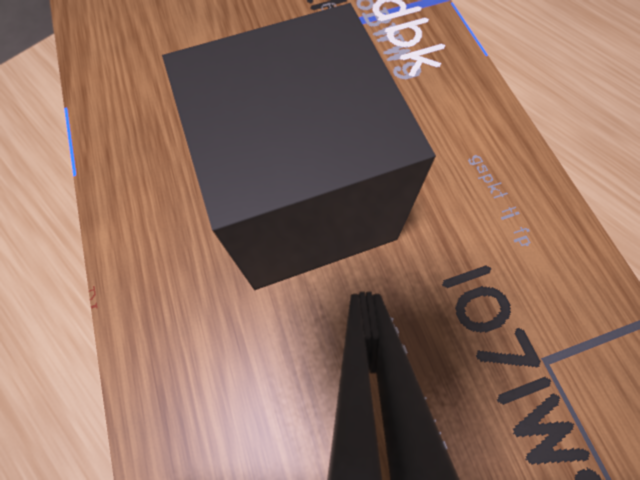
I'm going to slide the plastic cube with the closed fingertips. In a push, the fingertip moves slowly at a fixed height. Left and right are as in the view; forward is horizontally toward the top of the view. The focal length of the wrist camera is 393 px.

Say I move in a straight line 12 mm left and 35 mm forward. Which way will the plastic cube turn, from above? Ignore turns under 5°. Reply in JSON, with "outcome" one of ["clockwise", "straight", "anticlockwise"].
{"outcome": "straight"}

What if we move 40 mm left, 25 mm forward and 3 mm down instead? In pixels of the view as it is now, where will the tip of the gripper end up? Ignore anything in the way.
(223, 225)

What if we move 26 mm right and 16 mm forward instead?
(453, 249)

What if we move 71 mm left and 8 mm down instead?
(114, 315)
